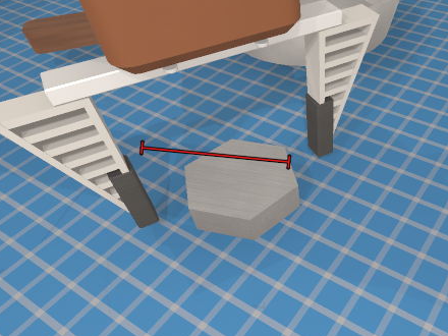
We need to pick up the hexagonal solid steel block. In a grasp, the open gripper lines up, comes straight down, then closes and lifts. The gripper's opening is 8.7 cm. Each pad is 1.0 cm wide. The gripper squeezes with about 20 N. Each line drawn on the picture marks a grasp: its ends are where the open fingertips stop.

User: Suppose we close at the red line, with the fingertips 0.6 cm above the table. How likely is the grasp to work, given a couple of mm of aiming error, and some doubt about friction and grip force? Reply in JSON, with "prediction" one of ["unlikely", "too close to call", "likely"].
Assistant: {"prediction": "unlikely"}
